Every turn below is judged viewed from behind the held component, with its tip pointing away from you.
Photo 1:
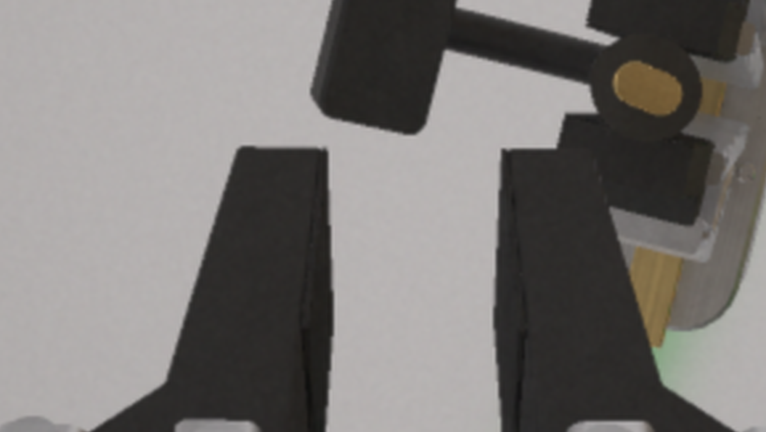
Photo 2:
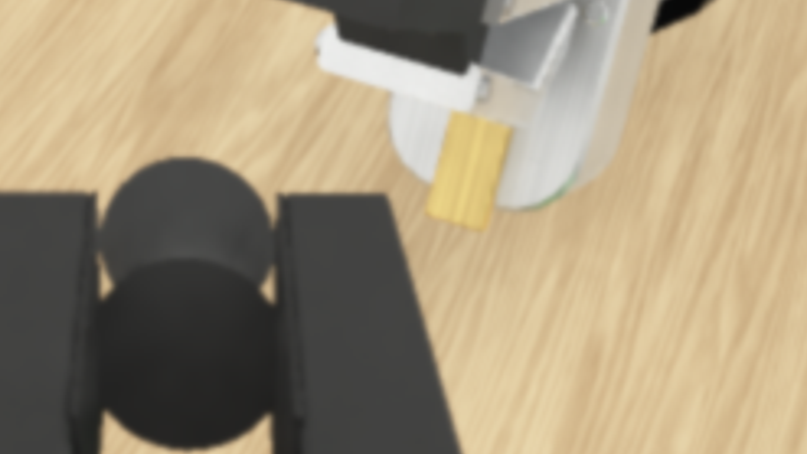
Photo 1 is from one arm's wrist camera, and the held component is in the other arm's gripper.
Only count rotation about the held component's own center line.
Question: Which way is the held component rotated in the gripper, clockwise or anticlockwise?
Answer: anticlockwise
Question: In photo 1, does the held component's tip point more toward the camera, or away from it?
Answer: toward
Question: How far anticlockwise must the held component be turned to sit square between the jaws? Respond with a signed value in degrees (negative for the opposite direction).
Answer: -10
